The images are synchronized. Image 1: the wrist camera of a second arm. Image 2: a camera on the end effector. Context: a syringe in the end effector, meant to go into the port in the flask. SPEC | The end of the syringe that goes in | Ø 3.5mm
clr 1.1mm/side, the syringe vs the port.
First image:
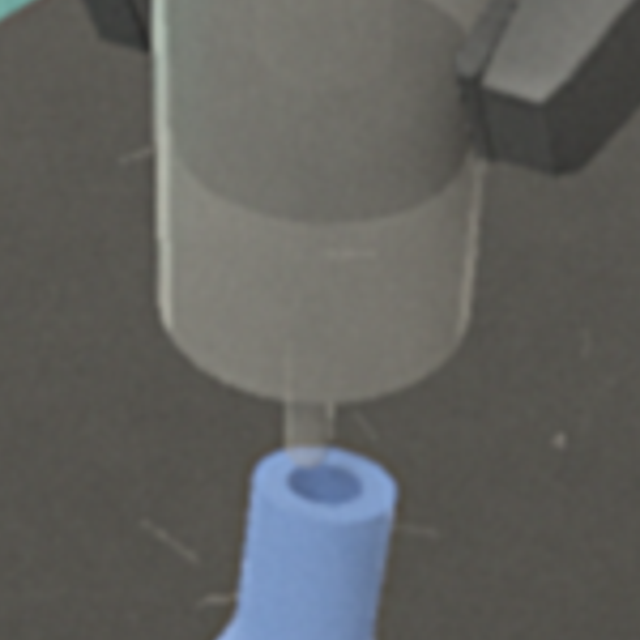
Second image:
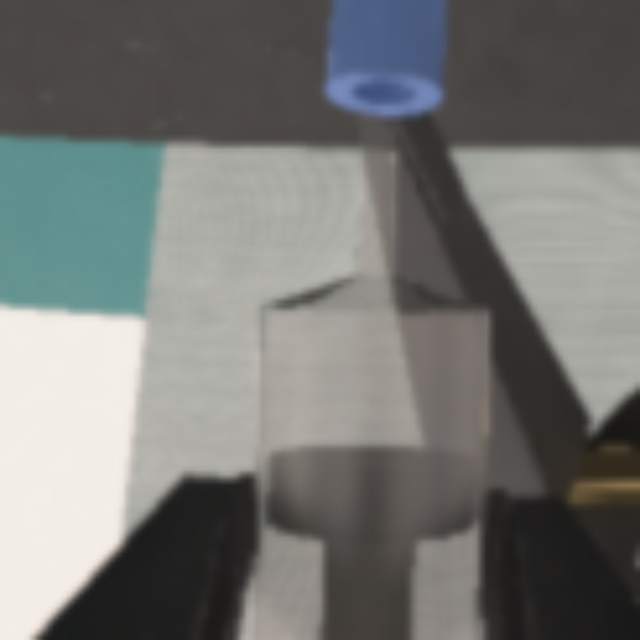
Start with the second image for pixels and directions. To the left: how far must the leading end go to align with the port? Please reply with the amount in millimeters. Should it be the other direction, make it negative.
0
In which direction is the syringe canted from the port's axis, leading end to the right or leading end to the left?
Left
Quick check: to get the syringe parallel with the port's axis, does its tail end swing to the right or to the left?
Left
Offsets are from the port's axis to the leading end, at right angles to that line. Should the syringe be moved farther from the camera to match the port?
No
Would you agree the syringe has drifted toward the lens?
No
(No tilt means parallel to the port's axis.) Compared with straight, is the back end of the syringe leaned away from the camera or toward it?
Away from the camera
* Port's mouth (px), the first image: (325, 484)
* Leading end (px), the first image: (307, 452)
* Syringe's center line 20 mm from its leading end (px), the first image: (317, 228)
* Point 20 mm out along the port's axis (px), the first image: (360, 233)
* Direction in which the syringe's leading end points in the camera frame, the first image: [0.05, 0.66, 0.75]
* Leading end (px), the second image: (378, 151)
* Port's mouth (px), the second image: (383, 94)
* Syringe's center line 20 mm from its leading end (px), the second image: (373, 374)
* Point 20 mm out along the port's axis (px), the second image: (369, 316)
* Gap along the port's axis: 4 mm
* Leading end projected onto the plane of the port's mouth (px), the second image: (381, 107)
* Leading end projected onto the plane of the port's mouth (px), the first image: (301, 502)
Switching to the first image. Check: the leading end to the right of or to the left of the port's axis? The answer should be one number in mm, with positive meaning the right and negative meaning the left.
-2
